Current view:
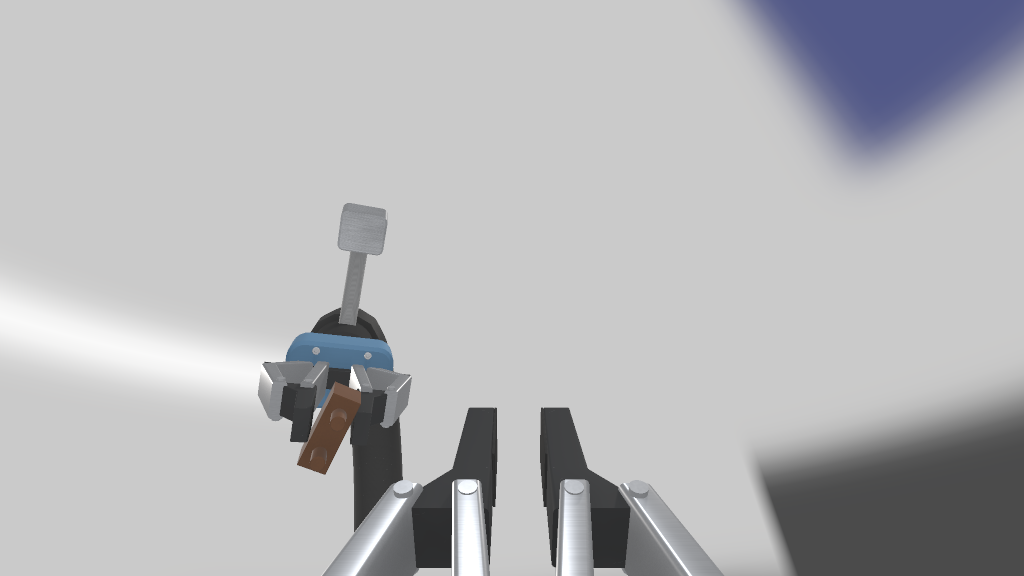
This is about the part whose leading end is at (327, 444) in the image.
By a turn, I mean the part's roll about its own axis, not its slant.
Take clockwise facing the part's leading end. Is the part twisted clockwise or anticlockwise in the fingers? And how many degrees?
Clockwise, 18°

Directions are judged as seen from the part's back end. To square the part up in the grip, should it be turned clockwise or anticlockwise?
Clockwise

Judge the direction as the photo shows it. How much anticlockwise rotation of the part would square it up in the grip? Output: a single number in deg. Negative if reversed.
18

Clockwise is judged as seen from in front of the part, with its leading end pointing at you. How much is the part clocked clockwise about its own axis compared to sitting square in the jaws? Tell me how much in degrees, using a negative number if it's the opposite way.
18

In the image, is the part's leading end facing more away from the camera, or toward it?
Toward
